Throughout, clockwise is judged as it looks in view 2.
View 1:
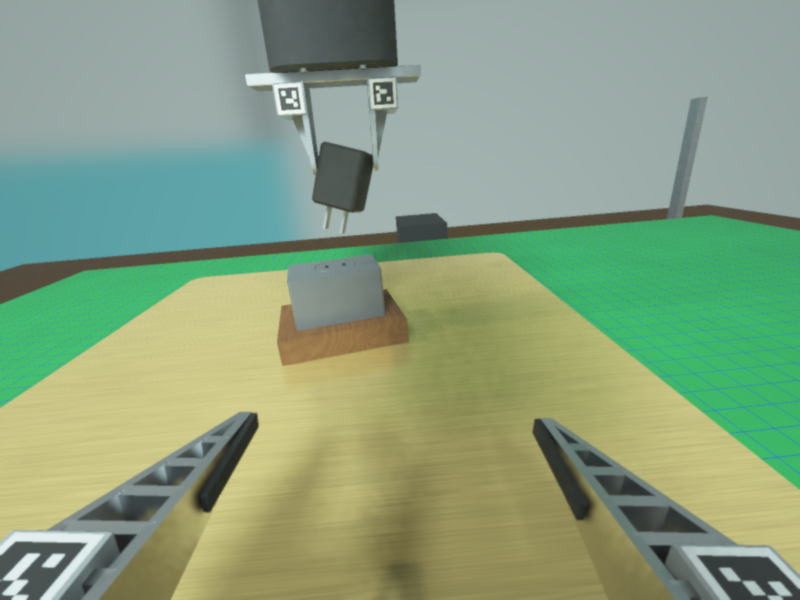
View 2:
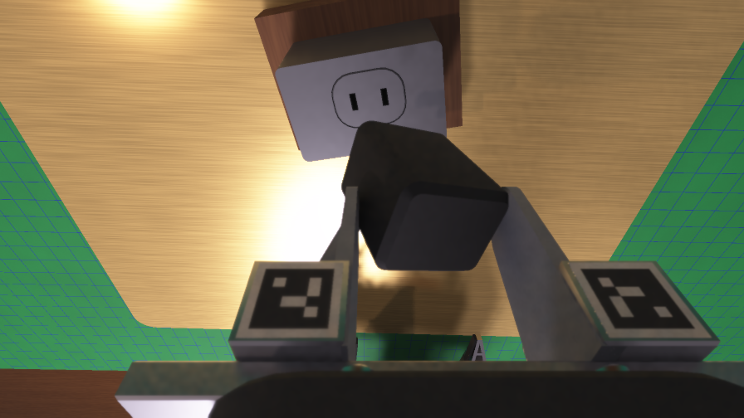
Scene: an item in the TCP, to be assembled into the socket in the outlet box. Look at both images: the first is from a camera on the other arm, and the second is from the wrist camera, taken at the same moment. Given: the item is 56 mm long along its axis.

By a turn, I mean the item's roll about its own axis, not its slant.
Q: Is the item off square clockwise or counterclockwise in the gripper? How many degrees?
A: Clockwise, 18°
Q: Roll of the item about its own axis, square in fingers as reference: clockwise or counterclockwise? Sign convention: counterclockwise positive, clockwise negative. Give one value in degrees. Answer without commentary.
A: -18
